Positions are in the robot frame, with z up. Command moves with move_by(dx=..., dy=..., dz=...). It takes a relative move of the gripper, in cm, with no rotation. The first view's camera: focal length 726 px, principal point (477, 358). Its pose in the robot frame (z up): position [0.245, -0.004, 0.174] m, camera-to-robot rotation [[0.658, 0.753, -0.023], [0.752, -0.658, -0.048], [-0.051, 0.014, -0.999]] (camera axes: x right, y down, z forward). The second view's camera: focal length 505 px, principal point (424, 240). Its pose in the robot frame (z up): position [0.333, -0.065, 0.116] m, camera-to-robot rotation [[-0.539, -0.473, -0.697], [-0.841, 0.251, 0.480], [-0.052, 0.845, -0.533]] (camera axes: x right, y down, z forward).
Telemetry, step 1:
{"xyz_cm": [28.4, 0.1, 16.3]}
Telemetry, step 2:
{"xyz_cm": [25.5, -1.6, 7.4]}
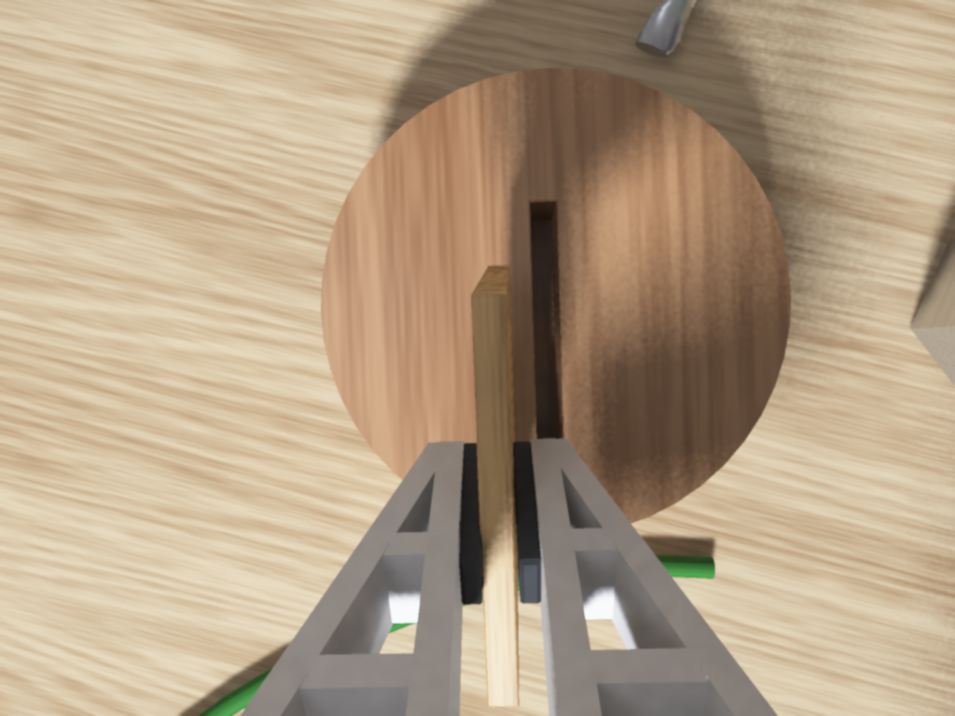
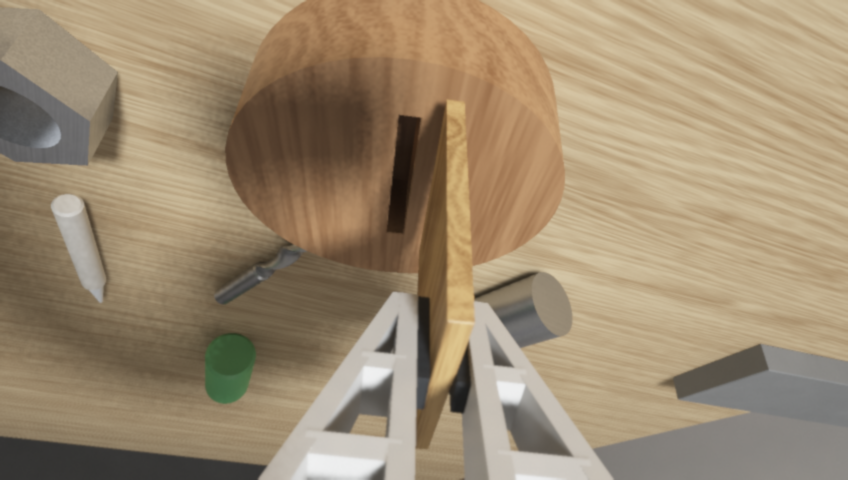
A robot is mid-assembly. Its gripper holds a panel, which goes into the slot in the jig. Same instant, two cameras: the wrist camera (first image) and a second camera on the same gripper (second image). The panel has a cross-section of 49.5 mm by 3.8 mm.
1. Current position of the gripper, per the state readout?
[25.5, -1.6, 7.4]
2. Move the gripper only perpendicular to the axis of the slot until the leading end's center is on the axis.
move_by(dx=-0.4, dy=1.5, dz=0.0)
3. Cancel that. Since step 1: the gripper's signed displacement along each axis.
[-2.9, -1.7, -8.9]
